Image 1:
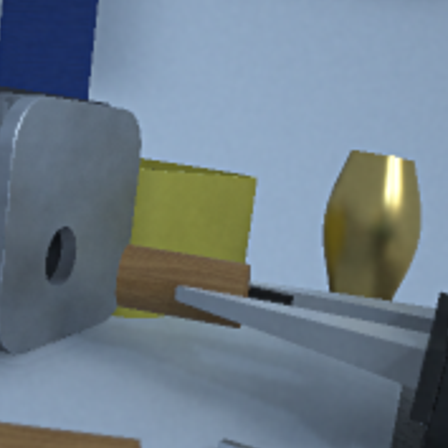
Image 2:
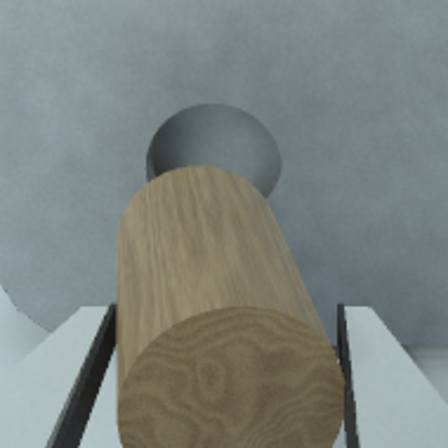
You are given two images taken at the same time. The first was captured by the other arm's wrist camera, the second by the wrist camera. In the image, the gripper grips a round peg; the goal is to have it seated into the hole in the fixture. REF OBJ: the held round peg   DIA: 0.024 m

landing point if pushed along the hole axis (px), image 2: [213, 180]
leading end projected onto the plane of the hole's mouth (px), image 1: [60, 261]
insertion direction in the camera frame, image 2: [-0.01, -0.31, 0.95]
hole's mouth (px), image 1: [61, 257]
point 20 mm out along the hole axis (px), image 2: [203, 209]
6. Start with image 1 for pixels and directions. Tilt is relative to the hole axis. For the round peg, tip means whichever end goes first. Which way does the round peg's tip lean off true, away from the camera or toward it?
Toward
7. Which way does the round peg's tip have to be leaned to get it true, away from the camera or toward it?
Away
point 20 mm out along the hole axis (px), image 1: [106, 266]
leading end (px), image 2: [197, 241]
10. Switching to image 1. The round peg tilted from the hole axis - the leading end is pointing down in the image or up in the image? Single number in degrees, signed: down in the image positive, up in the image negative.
2.3
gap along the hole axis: 28.3 mm
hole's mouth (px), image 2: [214, 169]
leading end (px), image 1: [124, 275]
